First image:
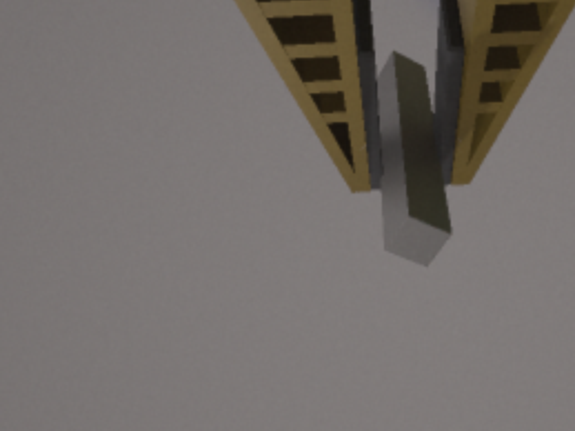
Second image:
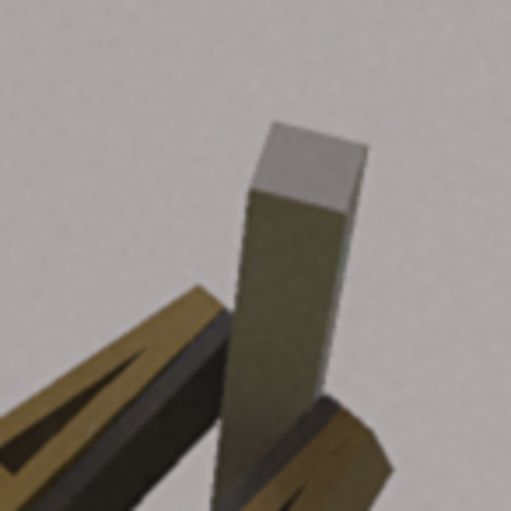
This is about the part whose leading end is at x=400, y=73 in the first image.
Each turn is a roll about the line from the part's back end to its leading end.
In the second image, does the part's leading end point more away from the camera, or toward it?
Toward

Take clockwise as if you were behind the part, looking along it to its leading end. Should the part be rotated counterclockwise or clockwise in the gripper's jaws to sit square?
Counterclockwise

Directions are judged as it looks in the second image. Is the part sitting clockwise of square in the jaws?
No

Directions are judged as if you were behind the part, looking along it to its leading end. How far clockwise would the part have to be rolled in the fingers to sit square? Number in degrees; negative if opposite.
-32
